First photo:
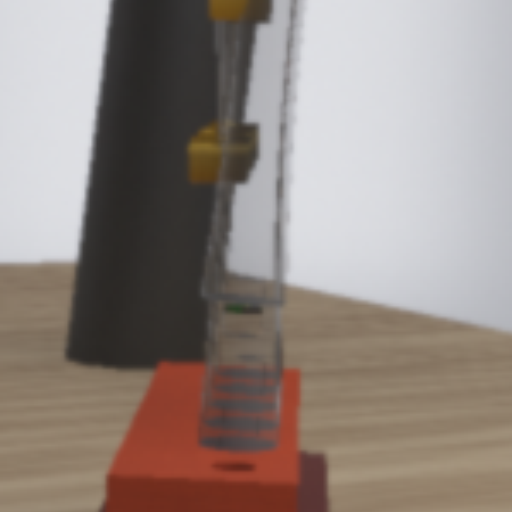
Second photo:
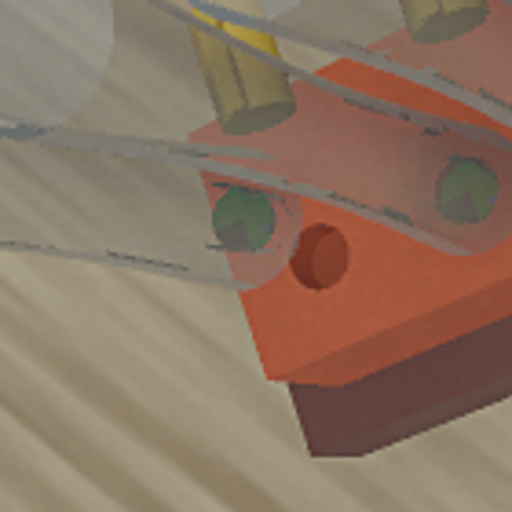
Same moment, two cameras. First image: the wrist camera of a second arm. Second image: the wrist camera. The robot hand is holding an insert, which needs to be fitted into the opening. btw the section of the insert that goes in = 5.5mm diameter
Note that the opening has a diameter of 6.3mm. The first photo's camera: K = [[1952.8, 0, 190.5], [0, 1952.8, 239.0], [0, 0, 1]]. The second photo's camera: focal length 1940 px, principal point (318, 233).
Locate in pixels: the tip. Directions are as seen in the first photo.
(240, 335)
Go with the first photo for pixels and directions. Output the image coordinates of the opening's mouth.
(233, 466)
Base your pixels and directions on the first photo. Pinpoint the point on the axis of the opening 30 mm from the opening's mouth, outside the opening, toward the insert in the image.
(242, 253)
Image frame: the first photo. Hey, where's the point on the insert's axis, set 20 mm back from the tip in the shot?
(254, 193)
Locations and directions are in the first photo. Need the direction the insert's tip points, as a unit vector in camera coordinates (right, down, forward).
[-0.09, 0.99, 0.08]
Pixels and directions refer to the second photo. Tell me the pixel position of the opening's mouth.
(319, 256)
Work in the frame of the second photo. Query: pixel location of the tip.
(262, 222)
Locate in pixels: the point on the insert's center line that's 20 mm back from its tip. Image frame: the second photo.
(151, 205)
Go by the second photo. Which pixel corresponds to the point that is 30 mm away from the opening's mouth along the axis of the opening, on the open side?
(159, 221)
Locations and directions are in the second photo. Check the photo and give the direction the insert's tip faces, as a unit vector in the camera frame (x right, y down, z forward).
[0.40, 0.06, 0.92]
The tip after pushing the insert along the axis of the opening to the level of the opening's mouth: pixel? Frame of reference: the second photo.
(350, 244)
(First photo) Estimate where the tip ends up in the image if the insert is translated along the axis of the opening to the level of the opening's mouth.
(235, 461)
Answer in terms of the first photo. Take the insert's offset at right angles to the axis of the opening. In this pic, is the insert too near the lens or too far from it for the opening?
Too far
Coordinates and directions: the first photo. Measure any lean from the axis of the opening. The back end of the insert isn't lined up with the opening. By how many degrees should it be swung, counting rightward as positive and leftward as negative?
-3°
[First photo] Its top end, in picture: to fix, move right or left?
left
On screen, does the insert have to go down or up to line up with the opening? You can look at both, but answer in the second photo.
Down
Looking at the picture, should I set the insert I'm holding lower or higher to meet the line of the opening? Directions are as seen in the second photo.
lower
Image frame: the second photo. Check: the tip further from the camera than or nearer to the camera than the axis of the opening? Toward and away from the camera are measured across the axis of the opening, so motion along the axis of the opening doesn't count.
nearer
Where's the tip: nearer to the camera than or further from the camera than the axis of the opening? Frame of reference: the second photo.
nearer
